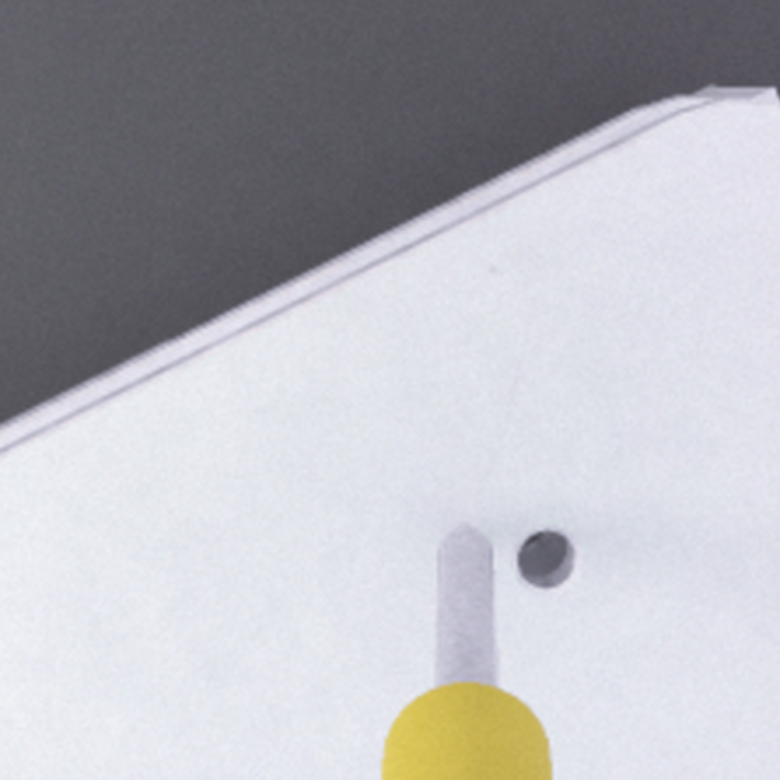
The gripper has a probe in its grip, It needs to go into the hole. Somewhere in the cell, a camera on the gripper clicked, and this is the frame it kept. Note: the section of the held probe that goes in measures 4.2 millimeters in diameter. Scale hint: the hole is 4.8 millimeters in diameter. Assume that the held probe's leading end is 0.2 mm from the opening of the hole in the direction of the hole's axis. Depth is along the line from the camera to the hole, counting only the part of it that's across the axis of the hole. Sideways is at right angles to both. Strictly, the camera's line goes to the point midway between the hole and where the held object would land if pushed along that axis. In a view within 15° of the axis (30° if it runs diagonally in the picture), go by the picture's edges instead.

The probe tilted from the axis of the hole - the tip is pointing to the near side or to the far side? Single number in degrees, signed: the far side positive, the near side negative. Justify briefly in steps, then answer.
Tip at (465, 524)
30 mm back along its center line: (466, 694)
If it were straight, that would be at (524, 633)
The difference has a component of 23.7 px to the far side
At about 15.15 px/mm, that's 23.7 / 15.15 = 1.6 mm
Its tail end leans asin(1.6 / 30) = 3° that way, so its tip points to the near side
Final answer: -3

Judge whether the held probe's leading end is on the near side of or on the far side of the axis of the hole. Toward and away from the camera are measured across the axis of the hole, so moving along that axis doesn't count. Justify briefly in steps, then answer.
Tip at (465, 524), hole at (547, 561)
Gap along the axis ≈ 0.2 mm
Pushed straight in, it lands at (464, 524)
Its miss has a component of 75.1 px to the near side
Scale that way ≈ 12.26 px/mm
Offset = 75.1 / 12.26 = 6.1 mm
Final answer: near side

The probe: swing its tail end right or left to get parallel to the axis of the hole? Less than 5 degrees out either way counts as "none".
right
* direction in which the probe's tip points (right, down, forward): [0.00, -0.23, 0.97]
